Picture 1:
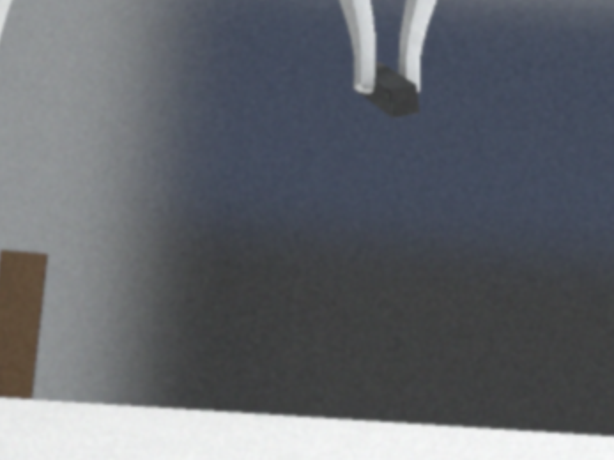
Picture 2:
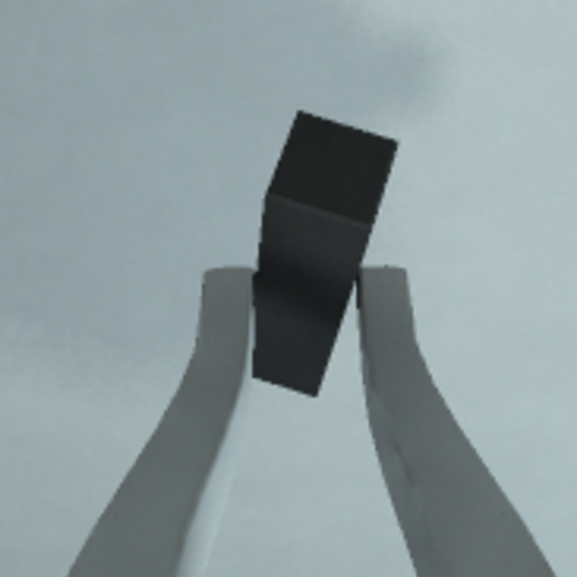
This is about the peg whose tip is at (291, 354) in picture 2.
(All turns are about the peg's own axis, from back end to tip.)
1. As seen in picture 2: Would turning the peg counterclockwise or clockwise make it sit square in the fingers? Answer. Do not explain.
counterclockwise
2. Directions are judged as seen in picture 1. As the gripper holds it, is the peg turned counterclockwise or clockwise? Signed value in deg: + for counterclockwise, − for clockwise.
18
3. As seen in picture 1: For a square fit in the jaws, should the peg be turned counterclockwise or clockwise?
clockwise
